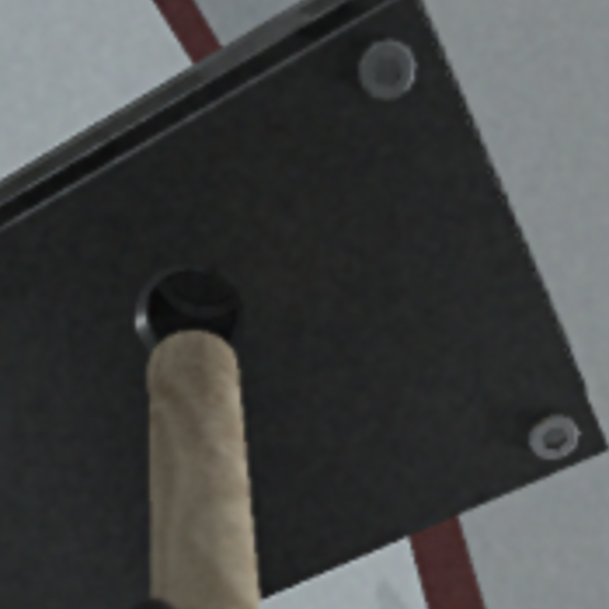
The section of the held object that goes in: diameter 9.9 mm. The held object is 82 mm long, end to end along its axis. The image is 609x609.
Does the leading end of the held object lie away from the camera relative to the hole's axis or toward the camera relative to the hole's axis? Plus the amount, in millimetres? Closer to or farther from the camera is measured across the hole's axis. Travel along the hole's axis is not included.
Toward, 0.8 mm
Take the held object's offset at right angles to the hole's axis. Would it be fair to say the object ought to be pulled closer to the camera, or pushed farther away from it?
pushed
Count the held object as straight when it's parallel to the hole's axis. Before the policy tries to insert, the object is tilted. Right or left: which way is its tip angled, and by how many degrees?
Left, 10 degrees
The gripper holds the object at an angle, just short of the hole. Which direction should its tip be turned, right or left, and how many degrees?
Right, 10 degrees
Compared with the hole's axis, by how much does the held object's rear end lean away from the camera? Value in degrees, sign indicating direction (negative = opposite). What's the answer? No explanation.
10
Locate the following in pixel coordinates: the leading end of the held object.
(193, 369)
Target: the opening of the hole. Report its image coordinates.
(189, 318)
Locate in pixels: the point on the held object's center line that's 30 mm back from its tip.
(203, 553)
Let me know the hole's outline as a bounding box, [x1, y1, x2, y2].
[144, 273, 235, 362]
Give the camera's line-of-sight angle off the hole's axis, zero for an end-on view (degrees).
22 degrees
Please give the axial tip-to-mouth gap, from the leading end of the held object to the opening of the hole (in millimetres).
16.2 mm
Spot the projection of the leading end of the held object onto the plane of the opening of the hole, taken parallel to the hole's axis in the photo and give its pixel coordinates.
(205, 316)
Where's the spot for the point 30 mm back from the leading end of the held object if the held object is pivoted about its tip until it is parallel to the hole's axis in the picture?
(161, 497)
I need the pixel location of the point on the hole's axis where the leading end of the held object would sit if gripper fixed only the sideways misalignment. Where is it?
(175, 371)
